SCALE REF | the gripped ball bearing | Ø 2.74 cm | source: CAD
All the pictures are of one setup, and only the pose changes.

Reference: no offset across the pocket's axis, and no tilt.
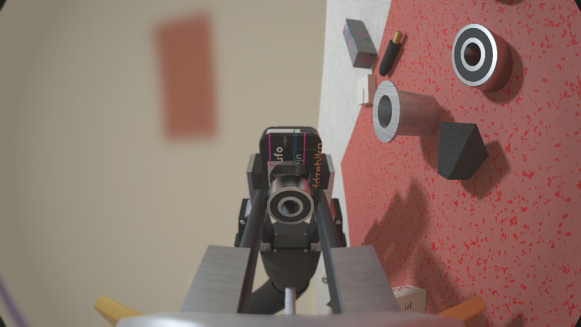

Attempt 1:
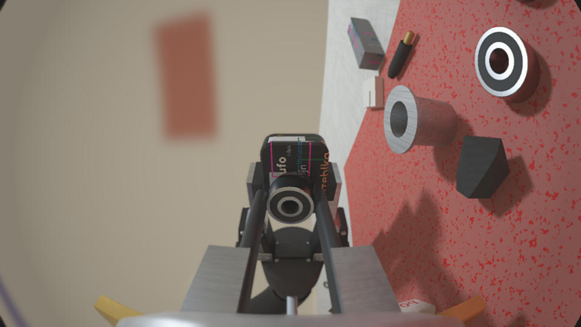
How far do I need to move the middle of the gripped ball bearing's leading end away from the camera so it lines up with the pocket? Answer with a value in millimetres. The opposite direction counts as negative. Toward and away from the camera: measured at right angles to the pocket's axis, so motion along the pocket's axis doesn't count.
1
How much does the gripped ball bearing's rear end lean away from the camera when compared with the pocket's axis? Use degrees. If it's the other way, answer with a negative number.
0
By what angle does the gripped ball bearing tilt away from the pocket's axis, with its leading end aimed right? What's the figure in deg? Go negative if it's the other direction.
3
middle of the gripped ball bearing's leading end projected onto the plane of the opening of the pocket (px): (291, 190)

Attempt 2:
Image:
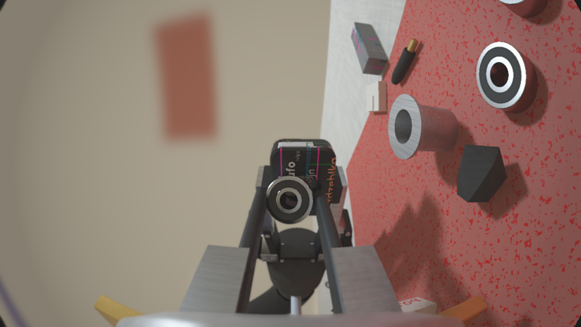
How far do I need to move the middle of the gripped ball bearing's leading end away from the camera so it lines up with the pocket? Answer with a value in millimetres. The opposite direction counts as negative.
3
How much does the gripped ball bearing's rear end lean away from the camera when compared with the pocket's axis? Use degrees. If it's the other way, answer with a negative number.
-31
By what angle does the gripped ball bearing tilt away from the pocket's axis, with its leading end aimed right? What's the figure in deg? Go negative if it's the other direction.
8
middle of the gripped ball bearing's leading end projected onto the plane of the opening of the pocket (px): (292, 191)

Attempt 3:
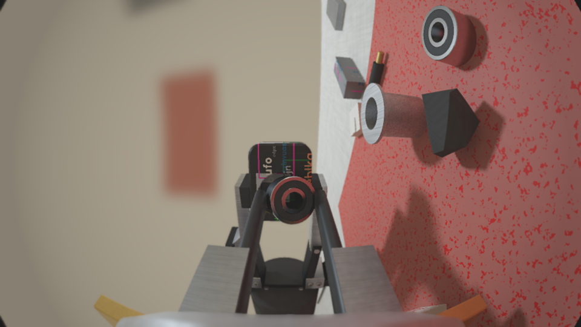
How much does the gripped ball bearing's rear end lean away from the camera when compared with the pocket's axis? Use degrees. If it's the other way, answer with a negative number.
-14
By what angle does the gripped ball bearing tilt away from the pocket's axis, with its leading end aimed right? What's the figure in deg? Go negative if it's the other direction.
-17
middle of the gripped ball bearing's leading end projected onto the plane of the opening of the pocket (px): (287, 194)

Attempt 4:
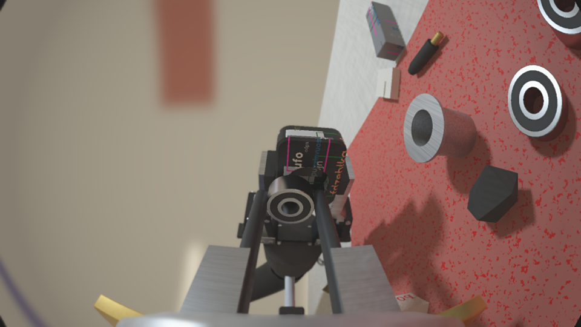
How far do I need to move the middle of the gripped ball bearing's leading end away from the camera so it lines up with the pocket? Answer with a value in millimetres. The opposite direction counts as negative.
-2
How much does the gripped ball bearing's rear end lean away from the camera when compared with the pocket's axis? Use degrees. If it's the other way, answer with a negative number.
-4
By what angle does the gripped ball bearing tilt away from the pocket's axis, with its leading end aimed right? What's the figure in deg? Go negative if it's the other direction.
0
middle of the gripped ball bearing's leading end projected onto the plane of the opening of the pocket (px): (290, 187)

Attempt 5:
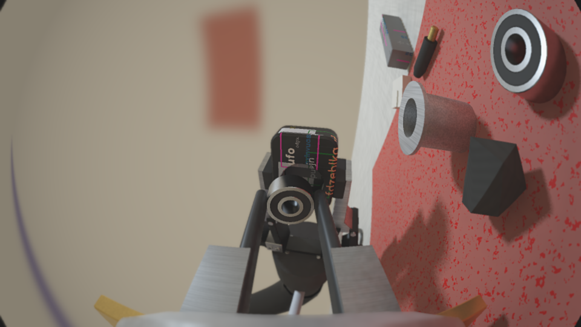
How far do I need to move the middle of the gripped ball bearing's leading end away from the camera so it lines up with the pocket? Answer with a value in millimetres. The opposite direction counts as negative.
-4
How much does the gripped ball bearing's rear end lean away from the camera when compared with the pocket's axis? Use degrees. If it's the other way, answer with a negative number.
-4
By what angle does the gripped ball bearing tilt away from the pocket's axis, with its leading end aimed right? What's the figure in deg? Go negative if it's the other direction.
-12
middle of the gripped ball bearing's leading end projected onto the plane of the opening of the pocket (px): (293, 186)

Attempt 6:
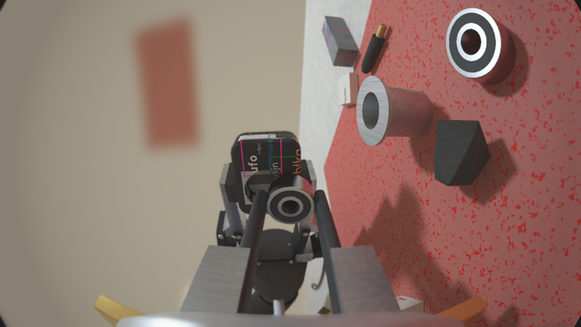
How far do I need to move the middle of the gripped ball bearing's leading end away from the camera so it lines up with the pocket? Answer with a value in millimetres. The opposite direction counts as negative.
-2
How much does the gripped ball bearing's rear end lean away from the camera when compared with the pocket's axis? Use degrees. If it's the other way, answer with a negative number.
1
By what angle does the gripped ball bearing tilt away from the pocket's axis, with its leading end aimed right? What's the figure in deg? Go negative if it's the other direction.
5
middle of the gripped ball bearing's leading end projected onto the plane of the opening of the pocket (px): (290, 191)
